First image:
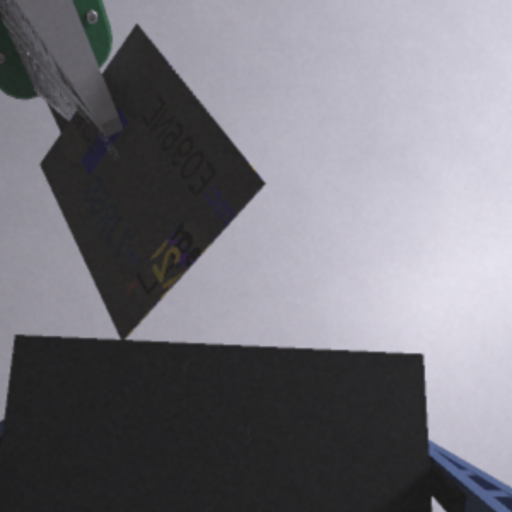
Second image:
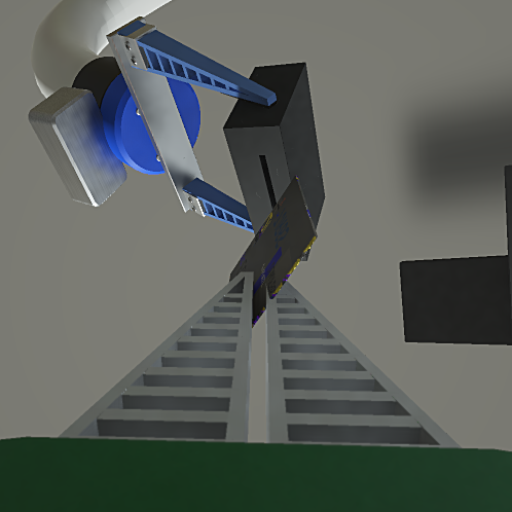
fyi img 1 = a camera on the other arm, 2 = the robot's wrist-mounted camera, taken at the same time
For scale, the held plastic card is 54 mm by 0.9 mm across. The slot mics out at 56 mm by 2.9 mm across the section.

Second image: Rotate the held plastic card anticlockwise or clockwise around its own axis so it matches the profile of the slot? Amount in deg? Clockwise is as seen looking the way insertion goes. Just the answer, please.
40.9° anticlockwise
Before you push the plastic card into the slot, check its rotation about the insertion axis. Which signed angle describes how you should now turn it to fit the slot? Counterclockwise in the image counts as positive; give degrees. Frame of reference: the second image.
+40.9°
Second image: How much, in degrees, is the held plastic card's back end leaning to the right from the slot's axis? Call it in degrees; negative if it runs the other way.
5.8
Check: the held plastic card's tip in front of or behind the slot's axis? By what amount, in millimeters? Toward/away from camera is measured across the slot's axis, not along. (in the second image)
9 mm in front
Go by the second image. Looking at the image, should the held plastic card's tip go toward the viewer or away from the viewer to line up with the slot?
away
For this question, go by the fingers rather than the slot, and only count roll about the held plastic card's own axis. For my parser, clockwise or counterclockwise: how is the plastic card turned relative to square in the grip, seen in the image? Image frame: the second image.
clockwise
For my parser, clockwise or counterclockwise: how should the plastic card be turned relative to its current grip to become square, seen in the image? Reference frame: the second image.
counterclockwise
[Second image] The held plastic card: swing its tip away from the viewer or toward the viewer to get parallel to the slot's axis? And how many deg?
31.9° toward
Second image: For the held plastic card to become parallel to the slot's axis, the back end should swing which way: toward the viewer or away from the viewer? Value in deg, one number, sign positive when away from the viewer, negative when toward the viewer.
31.9
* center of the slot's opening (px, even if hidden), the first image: [220, 366]
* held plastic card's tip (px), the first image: [188, 268]
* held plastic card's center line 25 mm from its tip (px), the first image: [152, 209]
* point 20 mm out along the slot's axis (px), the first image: [223, 287]
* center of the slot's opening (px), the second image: [273, 202]
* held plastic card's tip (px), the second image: [262, 226]
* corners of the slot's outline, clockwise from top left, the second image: [258, 155], [265, 155], [286, 242], [280, 242]
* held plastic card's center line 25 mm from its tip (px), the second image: [262, 244]
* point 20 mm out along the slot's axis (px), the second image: [263, 231]
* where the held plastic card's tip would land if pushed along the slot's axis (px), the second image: [276, 188]
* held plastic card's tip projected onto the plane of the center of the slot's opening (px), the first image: [183, 369]
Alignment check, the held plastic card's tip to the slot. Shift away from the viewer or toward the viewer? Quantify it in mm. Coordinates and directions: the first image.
3 mm toward
